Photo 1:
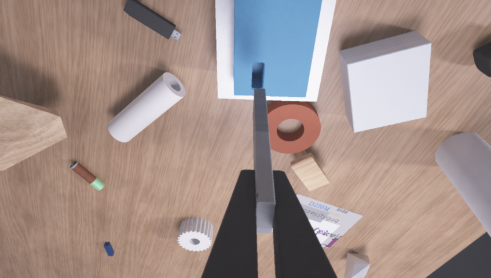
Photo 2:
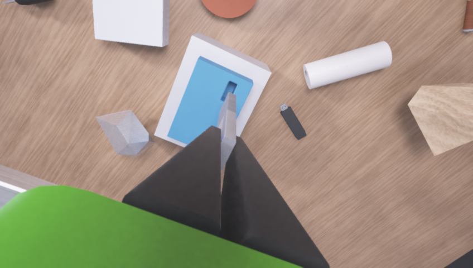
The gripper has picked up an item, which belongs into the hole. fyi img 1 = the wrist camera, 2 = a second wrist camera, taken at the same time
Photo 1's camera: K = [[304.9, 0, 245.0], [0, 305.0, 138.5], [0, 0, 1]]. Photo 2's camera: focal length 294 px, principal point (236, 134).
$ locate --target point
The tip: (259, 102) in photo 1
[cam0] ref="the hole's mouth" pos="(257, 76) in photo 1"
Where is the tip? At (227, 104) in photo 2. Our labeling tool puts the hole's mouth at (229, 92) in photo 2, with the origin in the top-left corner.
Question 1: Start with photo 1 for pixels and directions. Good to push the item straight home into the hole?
Yes. It's lined up and straight, so push it straight in.
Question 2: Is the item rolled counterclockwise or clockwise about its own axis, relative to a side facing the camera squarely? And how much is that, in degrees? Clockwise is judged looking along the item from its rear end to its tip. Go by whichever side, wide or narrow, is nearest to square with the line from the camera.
clockwise, 6 deg
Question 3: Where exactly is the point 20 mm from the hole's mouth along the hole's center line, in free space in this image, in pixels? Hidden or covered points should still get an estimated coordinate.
(258, 89)
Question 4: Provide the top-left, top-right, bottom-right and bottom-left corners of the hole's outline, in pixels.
(252, 62), (264, 63), (262, 88), (251, 88)
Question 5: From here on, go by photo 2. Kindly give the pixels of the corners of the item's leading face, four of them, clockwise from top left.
(228, 91), (236, 95), (227, 115), (219, 112)
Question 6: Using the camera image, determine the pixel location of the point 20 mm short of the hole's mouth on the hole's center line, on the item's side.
(228, 98)
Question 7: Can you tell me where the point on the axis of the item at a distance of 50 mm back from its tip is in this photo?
(225, 126)
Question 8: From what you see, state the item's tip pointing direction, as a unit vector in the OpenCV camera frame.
[0.00, -0.38, 0.92]
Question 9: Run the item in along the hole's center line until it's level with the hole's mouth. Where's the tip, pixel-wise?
(228, 92)
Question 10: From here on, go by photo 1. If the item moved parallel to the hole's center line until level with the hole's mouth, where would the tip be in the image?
(257, 76)
